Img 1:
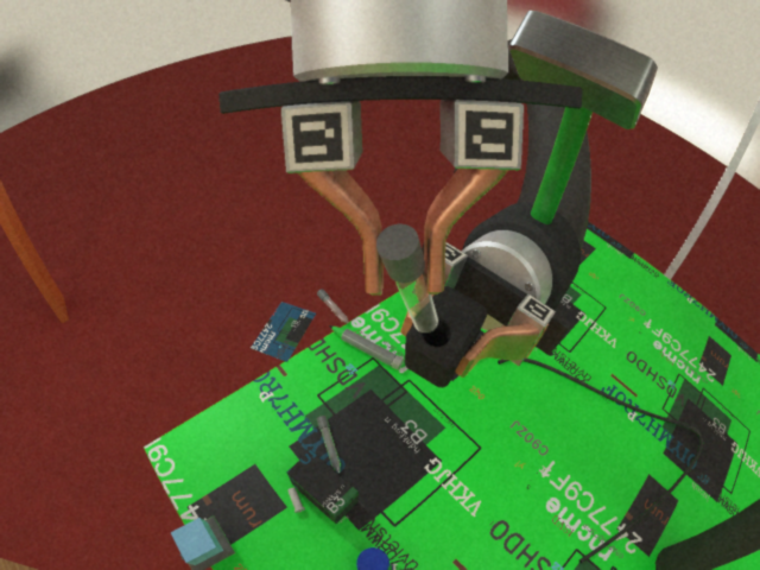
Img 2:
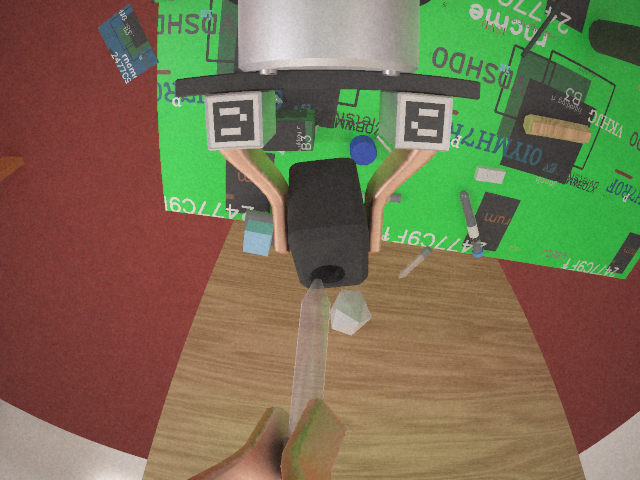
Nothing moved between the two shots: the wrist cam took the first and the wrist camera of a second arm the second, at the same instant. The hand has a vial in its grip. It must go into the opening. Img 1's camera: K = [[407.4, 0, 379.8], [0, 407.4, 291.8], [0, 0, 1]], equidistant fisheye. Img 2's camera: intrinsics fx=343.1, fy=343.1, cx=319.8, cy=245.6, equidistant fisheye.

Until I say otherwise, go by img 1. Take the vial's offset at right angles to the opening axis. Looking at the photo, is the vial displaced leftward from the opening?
Yes

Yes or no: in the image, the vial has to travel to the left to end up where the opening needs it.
No

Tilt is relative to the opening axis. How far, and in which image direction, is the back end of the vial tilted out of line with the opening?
10° to the left

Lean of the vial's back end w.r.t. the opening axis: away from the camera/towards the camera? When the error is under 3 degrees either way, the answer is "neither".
Towards

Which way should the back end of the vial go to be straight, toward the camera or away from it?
Away from the camera, by 4°.
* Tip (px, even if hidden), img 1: [428, 328]
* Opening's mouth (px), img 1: [437, 332]
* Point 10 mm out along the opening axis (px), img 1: [439, 323]
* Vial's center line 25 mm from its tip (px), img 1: [419, 304]
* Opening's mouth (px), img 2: [328, 276]
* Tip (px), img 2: [318, 279]
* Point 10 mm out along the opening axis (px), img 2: [330, 301]
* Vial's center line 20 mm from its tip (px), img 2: [313, 335]
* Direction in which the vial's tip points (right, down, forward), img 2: [0.08, -0.87, 0.49]
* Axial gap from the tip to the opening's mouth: 0.6 mm
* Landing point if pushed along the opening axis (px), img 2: [317, 278]
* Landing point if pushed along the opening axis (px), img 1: [428, 329]

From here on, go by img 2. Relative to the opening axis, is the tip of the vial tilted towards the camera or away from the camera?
Towards
